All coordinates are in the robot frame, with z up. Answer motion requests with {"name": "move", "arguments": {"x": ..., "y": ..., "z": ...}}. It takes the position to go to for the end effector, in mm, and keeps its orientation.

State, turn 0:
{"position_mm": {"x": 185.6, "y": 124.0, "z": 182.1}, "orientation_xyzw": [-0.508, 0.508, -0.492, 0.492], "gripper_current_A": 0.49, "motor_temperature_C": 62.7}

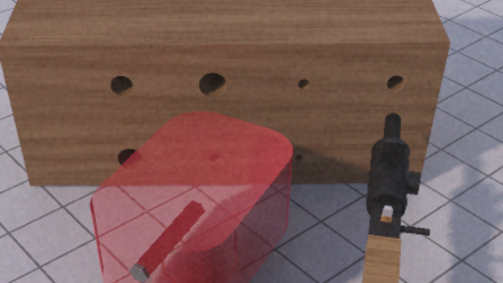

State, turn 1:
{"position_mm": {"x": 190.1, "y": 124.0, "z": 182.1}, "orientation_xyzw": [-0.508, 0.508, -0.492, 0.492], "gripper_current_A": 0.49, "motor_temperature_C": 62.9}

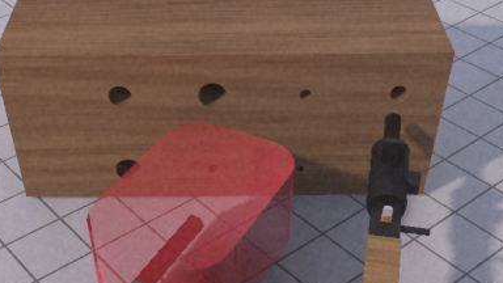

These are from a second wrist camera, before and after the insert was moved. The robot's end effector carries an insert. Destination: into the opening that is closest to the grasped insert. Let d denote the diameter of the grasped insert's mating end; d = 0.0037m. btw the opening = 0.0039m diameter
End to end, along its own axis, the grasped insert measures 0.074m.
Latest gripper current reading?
0.49 A
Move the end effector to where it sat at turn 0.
{"name": "move", "arguments": {"x": 185.6, "y": 124.0, "z": 182.1}}
